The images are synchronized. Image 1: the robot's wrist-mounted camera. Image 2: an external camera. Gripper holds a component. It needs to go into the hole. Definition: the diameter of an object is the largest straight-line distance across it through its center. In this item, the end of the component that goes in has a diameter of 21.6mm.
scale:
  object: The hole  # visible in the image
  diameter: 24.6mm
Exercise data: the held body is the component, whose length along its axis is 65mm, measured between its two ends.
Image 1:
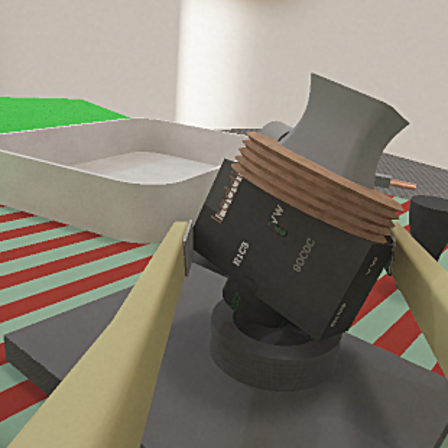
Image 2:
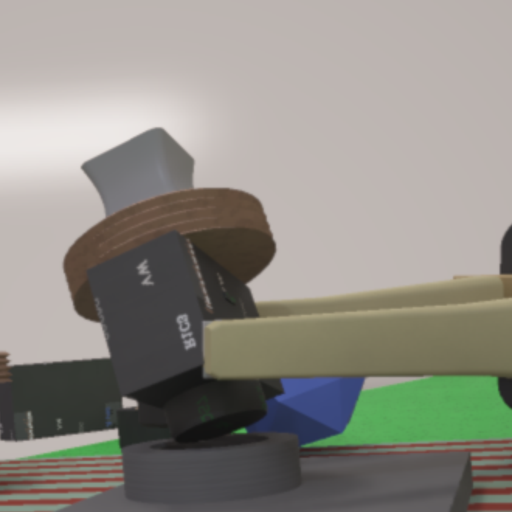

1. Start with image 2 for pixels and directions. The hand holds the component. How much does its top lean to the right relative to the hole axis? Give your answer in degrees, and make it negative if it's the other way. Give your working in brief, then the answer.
Tip at [221, 426]
50 mm back along its center line: [157, 221]
If it were straight, that would be at [201, 193]
The difference has a component of 48.1 px to the left
At about 4.54 px/mm, that's 48.1 / 4.54 = 10.6 mm
Its top leans asin(10.6 / 50) = 12° that way, so its tip points to the right
Final answer: -12
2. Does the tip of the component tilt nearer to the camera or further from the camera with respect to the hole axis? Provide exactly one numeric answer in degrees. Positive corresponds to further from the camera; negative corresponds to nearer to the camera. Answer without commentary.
-16
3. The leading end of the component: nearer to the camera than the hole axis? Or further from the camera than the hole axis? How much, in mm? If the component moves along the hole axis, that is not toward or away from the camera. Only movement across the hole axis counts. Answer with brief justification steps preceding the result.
Image 2: tip at [221, 426], hole at [208, 442]
Image 1: tip at [254, 308], hole at [276, 320]
Let g be the gap along the axis, d the offset away from image 2's camera, and s the offset to the right in image 2
s ≈ 2.9 mm
In image 2 it looks 3.1 mm out along the axis: 1.0 g + 0.09 d = 3.1
In image 1 it looks -7.1 mm across the axis (right is positive): 0.97 d - 0.23 s = -7.1
Solving: g = 3.7 mm, d = -6.6 mm
Final answer: nearer, 6.6 mm
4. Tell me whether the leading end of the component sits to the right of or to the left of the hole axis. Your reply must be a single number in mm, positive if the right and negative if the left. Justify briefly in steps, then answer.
Tip at [221, 426], hole at [208, 442]
Gap along the axis ≈ 3.7 mm
Pushed straight in, it lands at [222, 444]
Its miss has a component of 13.4 px to the right
Scale that way ≈ 4.62 px/mm
Offset = 13.4 / 4.62 = 2.9 mm
Final answer: 2.9
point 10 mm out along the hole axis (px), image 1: [281, 290]
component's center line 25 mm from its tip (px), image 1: [292, 233]
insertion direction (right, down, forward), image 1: [-0.11, 0.92, 0.37]
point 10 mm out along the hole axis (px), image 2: [205, 397]
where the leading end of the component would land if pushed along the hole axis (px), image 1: [252, 318]
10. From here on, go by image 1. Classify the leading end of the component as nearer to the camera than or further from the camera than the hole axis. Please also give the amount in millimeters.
nearer, 1.1 mm
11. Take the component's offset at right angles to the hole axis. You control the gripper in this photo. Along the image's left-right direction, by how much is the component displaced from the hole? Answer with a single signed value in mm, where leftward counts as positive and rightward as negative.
+7.1 mm
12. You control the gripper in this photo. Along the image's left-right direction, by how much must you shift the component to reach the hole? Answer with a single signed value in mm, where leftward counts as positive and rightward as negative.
-7.1 mm
